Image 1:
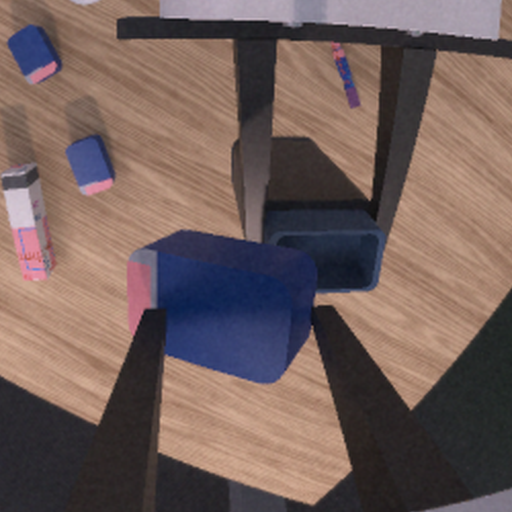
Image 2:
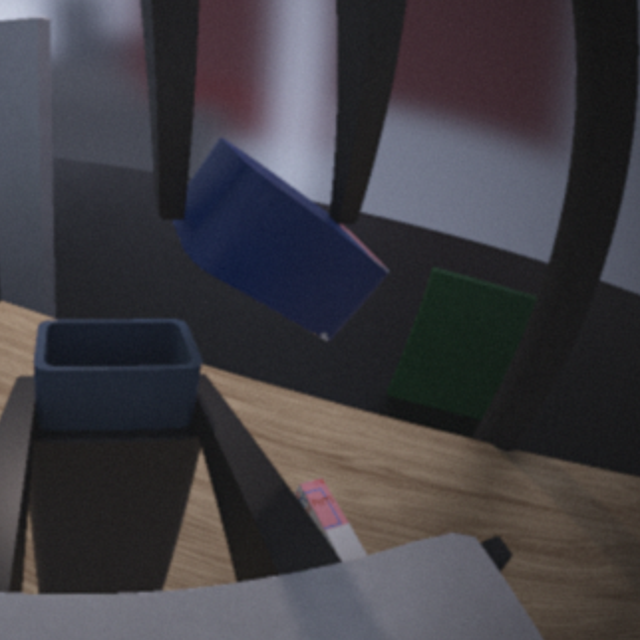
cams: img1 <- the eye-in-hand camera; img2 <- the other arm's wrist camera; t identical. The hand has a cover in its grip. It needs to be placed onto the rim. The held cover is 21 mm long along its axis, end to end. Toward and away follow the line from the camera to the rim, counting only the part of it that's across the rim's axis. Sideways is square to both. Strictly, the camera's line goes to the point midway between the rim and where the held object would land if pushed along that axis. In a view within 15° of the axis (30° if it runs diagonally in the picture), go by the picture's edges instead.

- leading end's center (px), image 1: [237, 287]
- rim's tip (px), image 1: [326, 263]
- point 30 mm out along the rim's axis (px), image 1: [352, 314]
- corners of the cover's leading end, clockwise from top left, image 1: [169, 225], [320, 252], [308, 350], [168, 314]
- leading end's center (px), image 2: [252, 275]
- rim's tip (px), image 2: [116, 342]
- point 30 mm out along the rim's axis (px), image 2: [121, 221]
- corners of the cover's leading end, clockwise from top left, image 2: [165, 204], [295, 283], [337, 349], [187, 262]
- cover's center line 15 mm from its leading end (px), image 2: [293, 223]
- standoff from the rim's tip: 18.7 mm
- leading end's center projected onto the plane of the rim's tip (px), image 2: [240, 345]
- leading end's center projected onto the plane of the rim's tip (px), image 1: [232, 257]
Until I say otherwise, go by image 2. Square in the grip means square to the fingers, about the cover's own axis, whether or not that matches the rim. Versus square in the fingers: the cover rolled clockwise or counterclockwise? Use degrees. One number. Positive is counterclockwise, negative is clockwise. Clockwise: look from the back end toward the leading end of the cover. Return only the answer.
-2
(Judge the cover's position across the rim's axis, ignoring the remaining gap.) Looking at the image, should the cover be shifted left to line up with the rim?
Yes
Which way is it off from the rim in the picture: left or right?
Right
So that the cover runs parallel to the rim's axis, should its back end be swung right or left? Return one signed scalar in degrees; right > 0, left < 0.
-30
